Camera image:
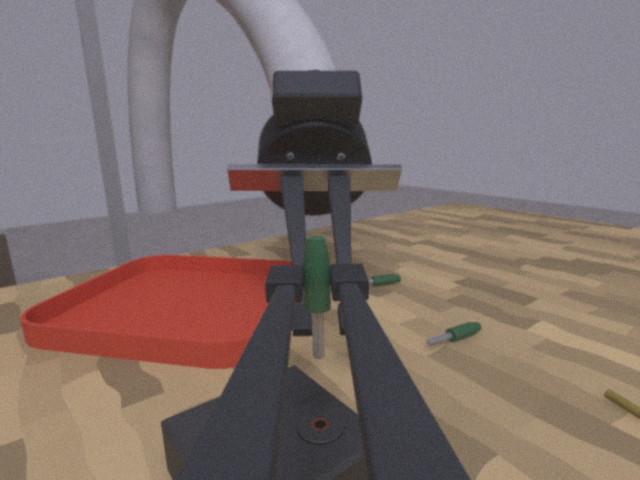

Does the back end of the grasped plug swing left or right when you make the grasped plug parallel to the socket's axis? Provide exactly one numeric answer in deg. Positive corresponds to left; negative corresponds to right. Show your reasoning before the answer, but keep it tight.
Tip at x=318, y=356
30 mm back along its center line: x=316, y=273
If it were straight, that would be at x=316, y=273
The difference has a component of 0.0 px right
At about 3.13 px/mm, that's 0.0 / 3.13 = 0.0 mm
Its back end leans asin(0.0 / 30) = 0° that way
Answer: 0
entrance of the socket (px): x=320, y=424
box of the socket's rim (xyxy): [314, 420, 326, 428]
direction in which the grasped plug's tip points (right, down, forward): [0.02, 0.97, 0.26]
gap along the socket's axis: 26.7 mm
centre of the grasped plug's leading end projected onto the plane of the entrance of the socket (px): x=320, y=424
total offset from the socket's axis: 0.1 mm
